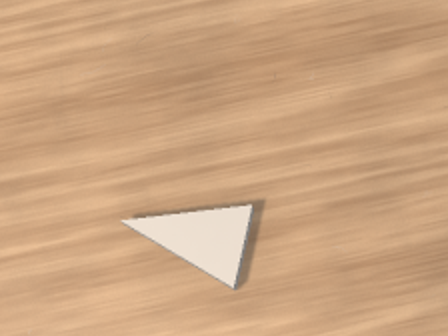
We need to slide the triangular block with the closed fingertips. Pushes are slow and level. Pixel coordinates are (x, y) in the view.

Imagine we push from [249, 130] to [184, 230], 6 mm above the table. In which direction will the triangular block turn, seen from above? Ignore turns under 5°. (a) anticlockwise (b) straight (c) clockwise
a
